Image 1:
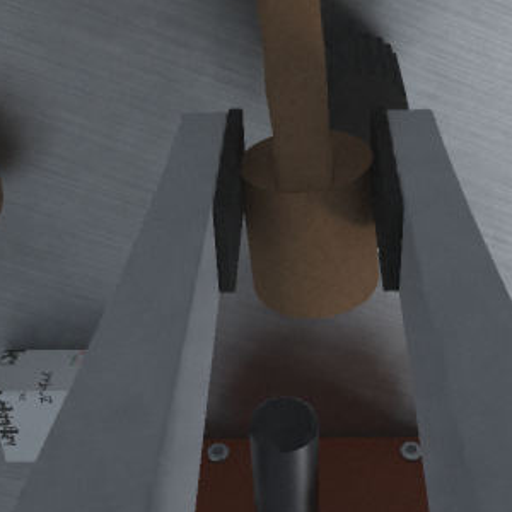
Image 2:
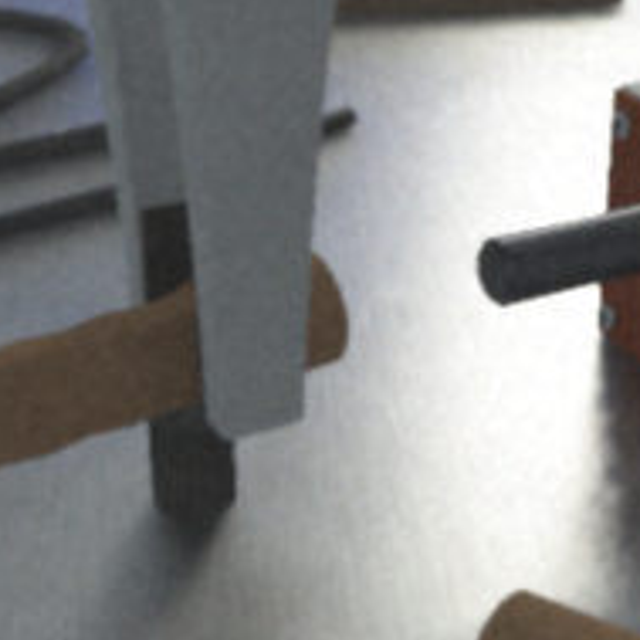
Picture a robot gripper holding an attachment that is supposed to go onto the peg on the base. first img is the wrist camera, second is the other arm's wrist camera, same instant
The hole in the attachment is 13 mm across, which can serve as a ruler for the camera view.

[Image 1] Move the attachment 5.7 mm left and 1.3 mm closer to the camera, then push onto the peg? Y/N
No. Swing the attachment's tail end 4° right and 3° closer to the camera, pivoting on its leading end. Then make that move, and guide it straight on.
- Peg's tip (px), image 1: [284, 419]
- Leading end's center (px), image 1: [316, 279]
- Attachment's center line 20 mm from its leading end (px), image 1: [305, 167]
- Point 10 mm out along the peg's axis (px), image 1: [282, 377]
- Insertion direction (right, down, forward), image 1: [0.02, 0.87, 0.50]
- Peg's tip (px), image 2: [491, 274]
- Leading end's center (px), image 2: [318, 304]
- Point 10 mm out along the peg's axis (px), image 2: [439, 286]
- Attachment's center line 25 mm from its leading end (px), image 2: [179, 350]
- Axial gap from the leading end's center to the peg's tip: 29.3 mm
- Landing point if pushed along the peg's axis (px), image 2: [473, 268]
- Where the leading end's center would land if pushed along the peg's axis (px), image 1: [317, 412]
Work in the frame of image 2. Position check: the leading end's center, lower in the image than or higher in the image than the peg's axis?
Higher
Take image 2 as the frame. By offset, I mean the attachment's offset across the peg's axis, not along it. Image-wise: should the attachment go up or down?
Down
